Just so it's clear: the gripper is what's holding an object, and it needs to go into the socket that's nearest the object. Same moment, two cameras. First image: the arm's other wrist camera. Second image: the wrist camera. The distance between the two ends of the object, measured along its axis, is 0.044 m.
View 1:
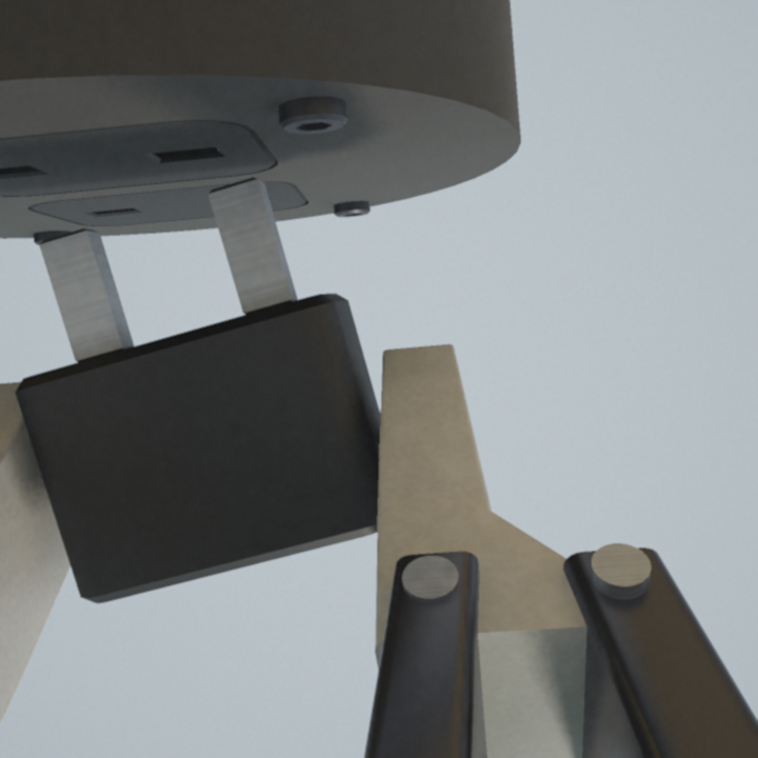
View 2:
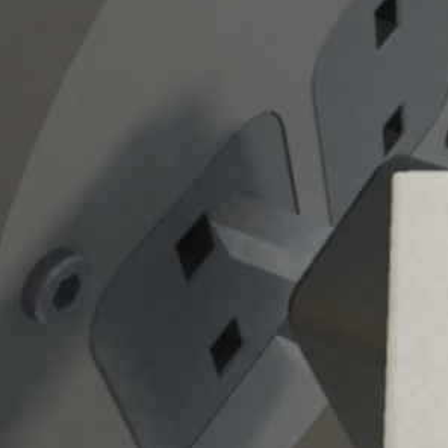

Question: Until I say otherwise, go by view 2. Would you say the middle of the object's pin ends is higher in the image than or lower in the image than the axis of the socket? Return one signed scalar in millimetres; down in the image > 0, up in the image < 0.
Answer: -4

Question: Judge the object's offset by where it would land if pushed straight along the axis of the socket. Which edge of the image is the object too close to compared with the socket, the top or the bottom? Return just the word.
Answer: top

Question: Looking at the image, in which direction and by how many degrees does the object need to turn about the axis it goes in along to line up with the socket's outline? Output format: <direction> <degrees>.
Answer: clockwise 3

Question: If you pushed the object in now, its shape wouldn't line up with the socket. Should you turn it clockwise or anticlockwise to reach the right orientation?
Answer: Turn it clockwise.

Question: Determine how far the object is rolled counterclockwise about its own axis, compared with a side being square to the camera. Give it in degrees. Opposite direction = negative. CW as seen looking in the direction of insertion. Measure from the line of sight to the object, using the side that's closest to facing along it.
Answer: -23

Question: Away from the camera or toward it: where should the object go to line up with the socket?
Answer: Away from it

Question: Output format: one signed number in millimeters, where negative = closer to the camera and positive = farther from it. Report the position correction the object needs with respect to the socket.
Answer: 4

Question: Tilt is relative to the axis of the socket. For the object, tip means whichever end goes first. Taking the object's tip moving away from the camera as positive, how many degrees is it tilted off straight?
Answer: 9°

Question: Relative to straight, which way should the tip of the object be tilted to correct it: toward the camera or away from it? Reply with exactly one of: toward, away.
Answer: toward

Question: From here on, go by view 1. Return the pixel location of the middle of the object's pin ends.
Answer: (151, 210)

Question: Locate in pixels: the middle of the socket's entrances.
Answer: (95, 164)

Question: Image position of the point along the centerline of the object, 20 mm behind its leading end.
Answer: (198, 366)

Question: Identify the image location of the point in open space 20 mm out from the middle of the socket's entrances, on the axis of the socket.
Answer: (115, 330)

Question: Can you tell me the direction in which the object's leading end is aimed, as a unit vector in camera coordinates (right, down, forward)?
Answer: [-0.27, -0.96, -0.08]

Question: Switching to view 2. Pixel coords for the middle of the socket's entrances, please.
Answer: (214, 299)

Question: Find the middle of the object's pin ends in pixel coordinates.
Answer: (261, 282)

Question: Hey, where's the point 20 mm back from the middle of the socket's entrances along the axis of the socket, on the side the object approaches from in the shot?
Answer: (363, 378)

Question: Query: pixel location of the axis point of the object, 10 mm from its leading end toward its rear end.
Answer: (335, 311)

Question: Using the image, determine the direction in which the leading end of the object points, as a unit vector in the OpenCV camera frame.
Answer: [-0.87, -0.28, 0.41]

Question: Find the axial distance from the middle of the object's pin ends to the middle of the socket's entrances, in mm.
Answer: 6

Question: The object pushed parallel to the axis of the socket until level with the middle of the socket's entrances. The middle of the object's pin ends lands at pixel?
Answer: (218, 260)

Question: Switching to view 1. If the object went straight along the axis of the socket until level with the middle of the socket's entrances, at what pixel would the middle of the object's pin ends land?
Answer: (146, 163)

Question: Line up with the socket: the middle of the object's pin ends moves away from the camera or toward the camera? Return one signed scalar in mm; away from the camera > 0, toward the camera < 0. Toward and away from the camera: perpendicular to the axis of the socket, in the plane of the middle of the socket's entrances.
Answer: 0

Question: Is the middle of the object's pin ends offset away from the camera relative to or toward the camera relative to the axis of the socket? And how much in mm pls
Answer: 0 mm
